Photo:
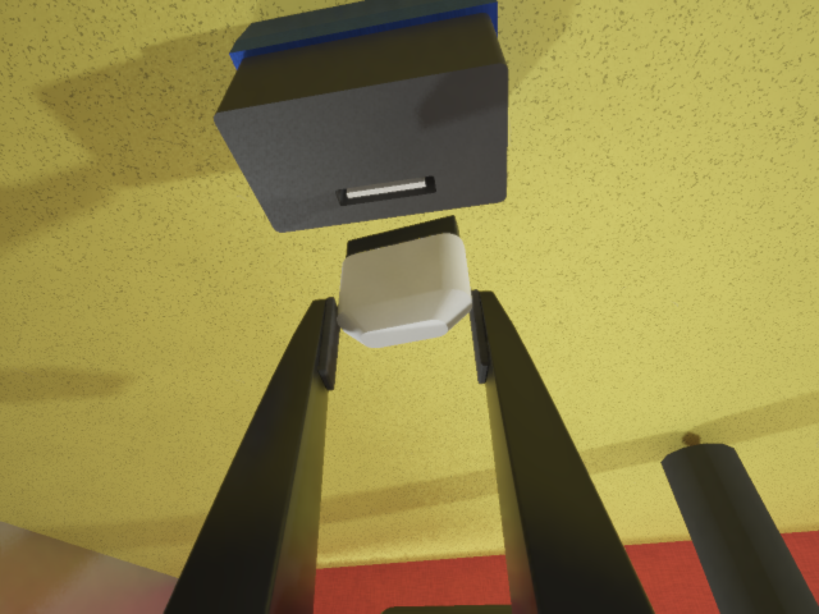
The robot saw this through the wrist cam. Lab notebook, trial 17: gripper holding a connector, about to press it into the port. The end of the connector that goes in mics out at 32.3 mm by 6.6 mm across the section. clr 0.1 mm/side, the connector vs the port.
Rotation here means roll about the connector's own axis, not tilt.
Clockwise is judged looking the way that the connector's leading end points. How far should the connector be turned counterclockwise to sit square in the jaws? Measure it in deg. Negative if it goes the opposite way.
-14
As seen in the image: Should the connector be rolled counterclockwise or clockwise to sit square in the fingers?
Clockwise
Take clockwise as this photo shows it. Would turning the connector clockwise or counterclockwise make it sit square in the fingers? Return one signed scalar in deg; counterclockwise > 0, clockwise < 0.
-14
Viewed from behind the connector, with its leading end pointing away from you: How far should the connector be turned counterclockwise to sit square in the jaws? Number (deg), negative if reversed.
-14
